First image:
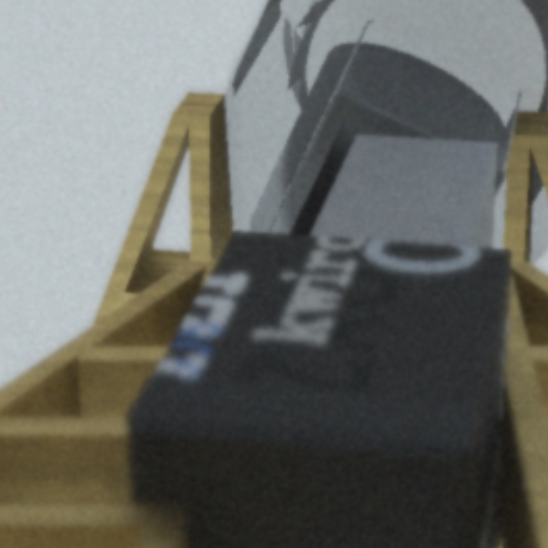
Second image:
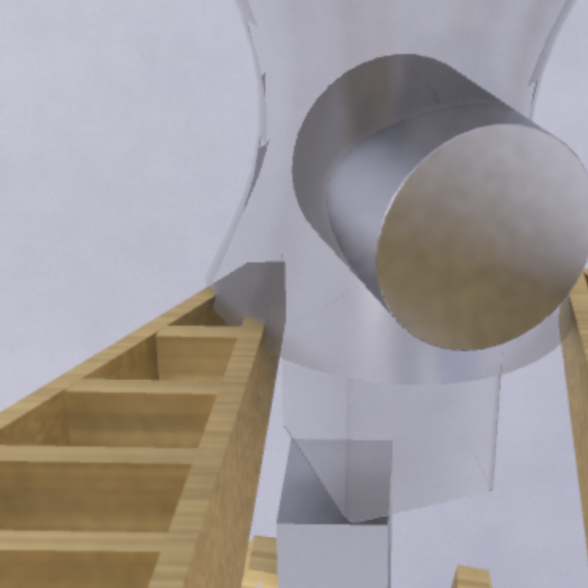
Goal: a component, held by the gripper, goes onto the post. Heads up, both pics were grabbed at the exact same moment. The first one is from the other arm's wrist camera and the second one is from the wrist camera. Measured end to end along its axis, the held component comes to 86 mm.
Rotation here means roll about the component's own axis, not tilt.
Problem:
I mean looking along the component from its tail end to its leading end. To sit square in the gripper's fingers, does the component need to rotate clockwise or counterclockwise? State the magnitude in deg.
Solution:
24° clockwise

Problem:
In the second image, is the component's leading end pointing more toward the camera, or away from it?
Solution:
away

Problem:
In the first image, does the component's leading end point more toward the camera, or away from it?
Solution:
toward
